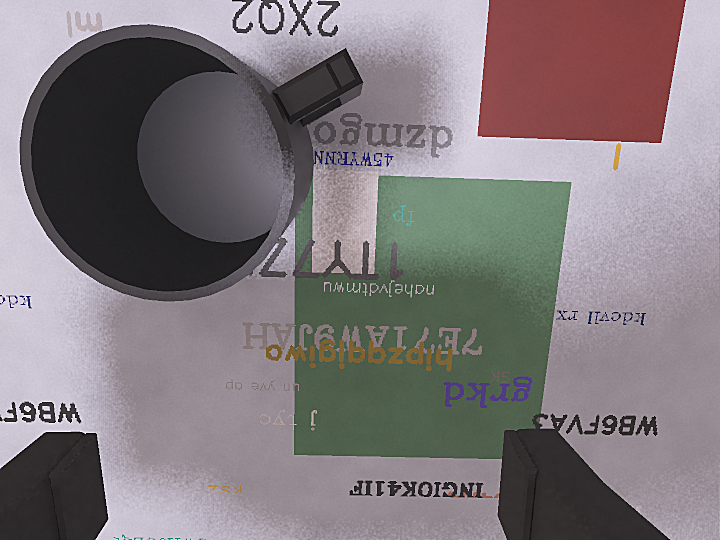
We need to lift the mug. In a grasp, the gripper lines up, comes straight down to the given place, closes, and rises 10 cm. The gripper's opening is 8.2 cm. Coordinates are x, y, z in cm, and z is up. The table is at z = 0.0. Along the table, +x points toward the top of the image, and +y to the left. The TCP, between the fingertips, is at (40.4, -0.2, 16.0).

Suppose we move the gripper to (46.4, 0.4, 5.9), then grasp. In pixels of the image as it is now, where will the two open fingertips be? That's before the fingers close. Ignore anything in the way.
(194, 157) and (418, 158)

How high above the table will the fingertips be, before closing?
5.9 cm

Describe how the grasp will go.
It's held firmly, and lifts cleanly.

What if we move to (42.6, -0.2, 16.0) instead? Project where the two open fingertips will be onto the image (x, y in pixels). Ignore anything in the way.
(92, 378) and (510, 376)

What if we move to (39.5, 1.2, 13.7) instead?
(92, 450) and (416, 448)
